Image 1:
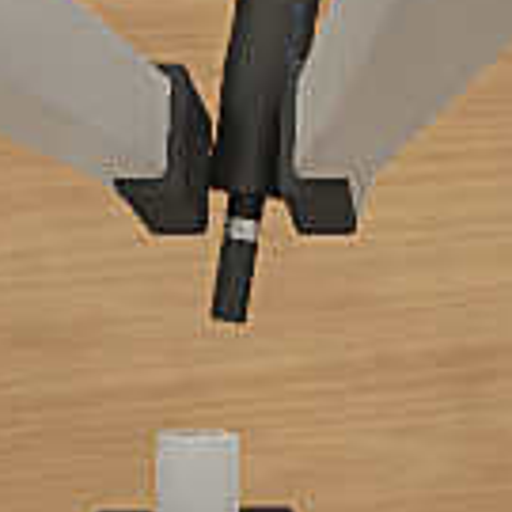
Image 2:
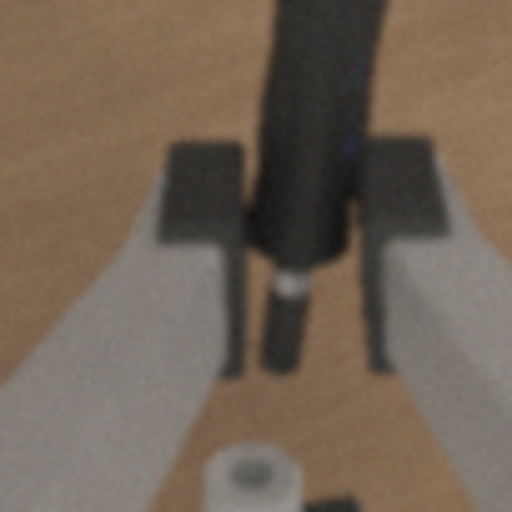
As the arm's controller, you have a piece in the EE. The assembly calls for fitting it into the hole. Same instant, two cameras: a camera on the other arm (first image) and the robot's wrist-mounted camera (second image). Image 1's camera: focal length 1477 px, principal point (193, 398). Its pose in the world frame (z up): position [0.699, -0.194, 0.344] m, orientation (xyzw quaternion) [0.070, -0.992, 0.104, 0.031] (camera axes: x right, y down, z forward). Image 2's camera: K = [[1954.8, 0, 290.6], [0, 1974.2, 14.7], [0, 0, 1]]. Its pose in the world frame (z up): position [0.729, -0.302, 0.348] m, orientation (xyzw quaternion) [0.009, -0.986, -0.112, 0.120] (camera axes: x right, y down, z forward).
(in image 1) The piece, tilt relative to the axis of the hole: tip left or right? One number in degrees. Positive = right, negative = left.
-8

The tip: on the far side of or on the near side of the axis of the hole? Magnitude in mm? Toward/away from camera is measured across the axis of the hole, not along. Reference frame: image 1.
Far side, 0.4 mm
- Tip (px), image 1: (227, 321)
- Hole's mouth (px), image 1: (198, 433)
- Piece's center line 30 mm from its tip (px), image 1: (272, 35)
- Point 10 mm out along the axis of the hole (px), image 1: (199, 338)
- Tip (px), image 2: (279, 362)
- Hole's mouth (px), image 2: (251, 473)
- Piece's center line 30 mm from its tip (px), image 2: (321, 66)
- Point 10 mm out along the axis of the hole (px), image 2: (247, 386)
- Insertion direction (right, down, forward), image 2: [0.03, 0.87, 0.49]
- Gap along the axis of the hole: 11.8 mm
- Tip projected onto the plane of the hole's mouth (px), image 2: (282, 466)
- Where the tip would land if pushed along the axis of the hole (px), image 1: (225, 433)

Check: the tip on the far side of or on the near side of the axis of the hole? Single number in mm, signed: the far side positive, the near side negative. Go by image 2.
0.8

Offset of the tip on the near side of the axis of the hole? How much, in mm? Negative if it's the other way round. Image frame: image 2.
-0.8

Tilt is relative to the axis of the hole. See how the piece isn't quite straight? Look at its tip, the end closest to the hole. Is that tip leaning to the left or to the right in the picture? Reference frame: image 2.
Left

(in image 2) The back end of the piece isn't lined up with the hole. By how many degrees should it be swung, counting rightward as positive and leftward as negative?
-8°
